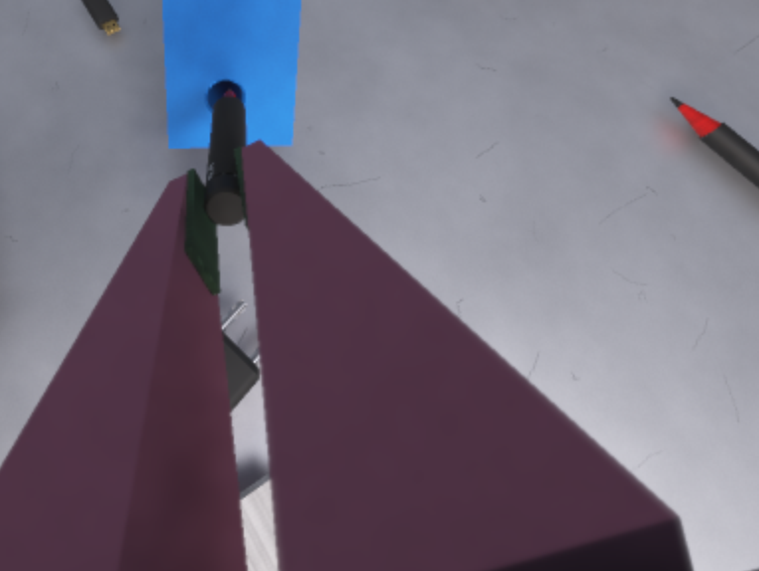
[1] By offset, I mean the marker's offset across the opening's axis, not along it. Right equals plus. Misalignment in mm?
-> 2.6 mm

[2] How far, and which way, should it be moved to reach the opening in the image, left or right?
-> 2.6 mm left

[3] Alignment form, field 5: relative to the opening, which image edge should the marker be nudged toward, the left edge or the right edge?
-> Left edge

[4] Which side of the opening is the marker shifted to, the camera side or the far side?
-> The camera side, 4.6 mm.

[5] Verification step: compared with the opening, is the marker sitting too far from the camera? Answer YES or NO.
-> NO

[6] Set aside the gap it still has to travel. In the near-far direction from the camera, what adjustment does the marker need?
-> Move it farther from the camera.

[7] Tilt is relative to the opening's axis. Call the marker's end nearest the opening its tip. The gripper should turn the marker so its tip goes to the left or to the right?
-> So the tip goes to the left.

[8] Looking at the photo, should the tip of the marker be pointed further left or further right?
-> It should be pointed further left.

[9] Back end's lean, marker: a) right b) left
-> b
